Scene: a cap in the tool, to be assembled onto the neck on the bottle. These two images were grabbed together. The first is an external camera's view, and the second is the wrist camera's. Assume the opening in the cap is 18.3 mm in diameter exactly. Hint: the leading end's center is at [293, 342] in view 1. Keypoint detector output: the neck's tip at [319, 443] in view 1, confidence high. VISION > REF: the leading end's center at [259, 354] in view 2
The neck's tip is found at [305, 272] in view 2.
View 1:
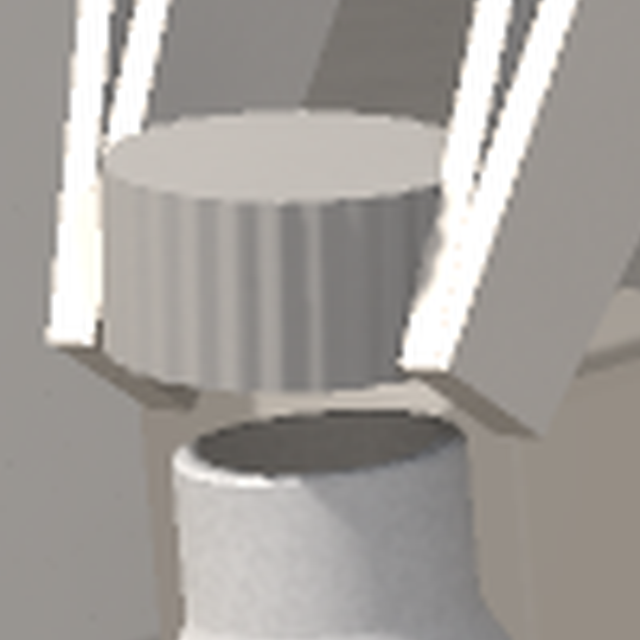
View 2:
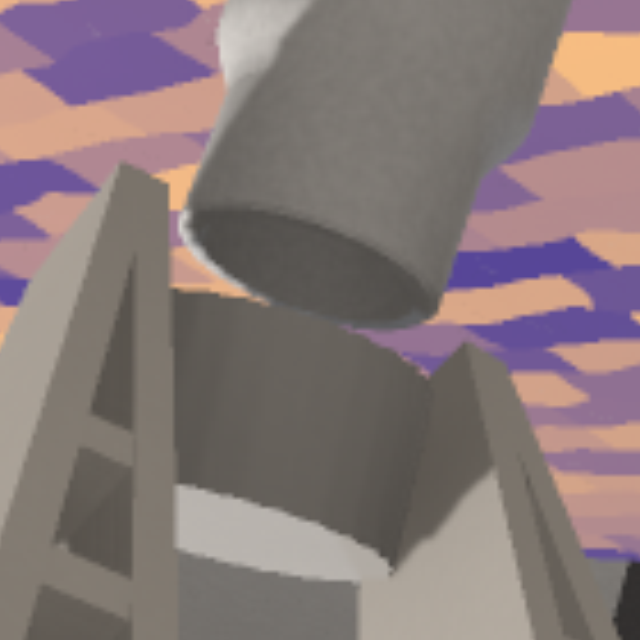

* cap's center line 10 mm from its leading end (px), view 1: [291, 181]
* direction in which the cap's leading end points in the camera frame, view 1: [-0.01, 0.97, 0.24]
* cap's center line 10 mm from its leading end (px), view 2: [220, 504]
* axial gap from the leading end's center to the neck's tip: 6.3 mm
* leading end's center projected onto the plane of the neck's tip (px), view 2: [290, 266]
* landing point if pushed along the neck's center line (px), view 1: [301, 443]
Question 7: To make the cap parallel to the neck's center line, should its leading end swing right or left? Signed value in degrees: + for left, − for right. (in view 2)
-5
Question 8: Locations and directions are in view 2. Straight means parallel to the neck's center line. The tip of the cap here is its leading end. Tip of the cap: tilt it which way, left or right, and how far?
5° to the right
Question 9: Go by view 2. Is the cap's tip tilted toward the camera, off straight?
Yes.
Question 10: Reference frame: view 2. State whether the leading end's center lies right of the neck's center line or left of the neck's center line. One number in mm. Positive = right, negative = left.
-1.1
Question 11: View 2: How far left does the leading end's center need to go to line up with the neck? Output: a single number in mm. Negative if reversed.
-1.1
